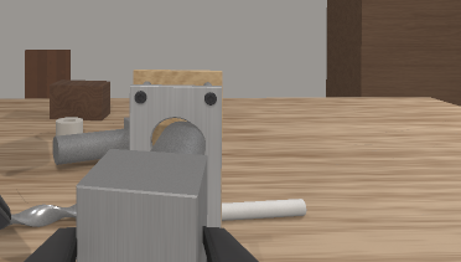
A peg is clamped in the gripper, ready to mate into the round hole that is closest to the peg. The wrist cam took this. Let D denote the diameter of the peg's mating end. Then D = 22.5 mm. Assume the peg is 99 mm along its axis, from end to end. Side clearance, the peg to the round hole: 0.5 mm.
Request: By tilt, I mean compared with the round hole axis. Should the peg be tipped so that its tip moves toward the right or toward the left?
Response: Its tip should move toward the left.
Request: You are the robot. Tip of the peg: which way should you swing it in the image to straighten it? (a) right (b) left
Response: b
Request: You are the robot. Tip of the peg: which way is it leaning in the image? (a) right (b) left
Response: a
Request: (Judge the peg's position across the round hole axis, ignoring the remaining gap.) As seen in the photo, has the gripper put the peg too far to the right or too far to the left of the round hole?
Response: It has put it too far to the right.
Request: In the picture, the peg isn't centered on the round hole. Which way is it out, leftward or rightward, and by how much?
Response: Rightward, 3.6 mm
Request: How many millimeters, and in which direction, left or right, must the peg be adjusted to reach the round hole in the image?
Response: 3.6 mm, left
